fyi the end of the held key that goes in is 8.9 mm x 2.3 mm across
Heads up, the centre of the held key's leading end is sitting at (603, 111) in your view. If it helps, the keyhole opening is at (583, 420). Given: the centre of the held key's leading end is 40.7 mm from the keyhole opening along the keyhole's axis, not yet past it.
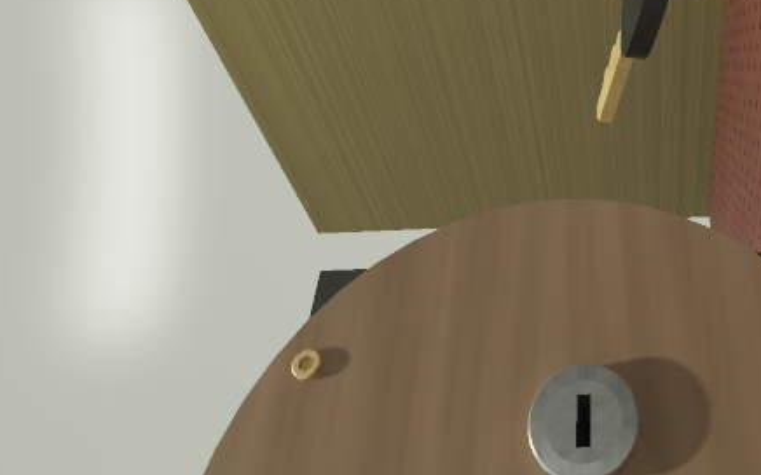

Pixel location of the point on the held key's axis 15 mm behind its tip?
(619, 61)
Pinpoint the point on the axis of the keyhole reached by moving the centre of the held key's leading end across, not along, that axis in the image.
(564, 348)
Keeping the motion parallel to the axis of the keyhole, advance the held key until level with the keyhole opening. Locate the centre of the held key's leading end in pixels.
(612, 214)
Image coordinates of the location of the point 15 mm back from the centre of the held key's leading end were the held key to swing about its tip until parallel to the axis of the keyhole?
(598, 60)
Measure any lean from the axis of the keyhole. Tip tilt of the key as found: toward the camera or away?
As found, the tip is tilted 3° away from the camera.
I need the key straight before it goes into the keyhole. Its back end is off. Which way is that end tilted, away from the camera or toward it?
Toward the camera.
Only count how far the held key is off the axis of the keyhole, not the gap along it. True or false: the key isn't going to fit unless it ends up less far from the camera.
True
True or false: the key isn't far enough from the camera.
False
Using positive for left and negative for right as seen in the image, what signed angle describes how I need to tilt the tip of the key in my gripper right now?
-13°
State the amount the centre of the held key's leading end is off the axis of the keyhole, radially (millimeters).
43.2 mm
